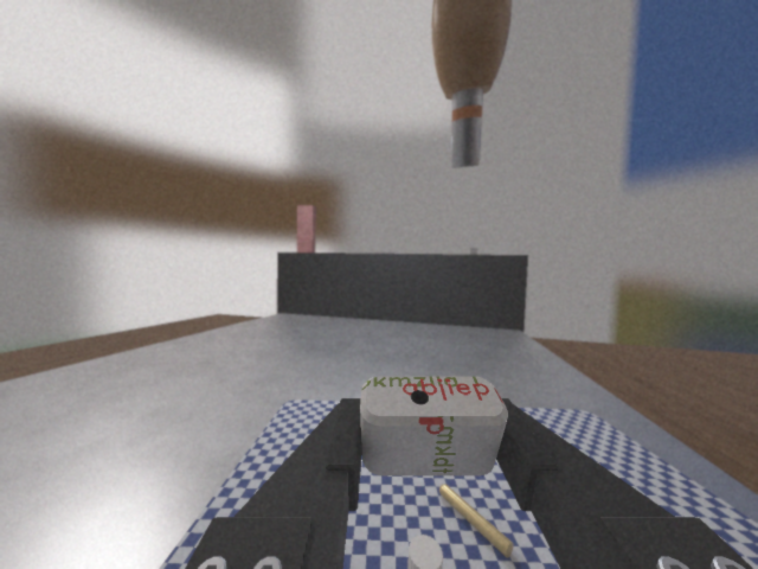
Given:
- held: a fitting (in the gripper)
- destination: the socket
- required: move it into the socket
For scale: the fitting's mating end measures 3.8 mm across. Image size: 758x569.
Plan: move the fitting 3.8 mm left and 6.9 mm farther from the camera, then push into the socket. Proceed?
Not yet. Tilt the fitting's tail end 5 degrees right, pivoting on its tip. Then make that move, and push it straight in.
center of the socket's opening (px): (419, 397)
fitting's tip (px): (465, 166)
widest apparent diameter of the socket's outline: 18 px
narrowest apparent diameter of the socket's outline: 14 px
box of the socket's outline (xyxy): [410, 390, 428, 404]
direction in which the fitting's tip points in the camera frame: [0.09, 0.93, 0.36]
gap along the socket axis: 52.1 mm
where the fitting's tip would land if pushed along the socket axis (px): (433, 424)
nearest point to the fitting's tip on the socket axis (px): (439, 167)
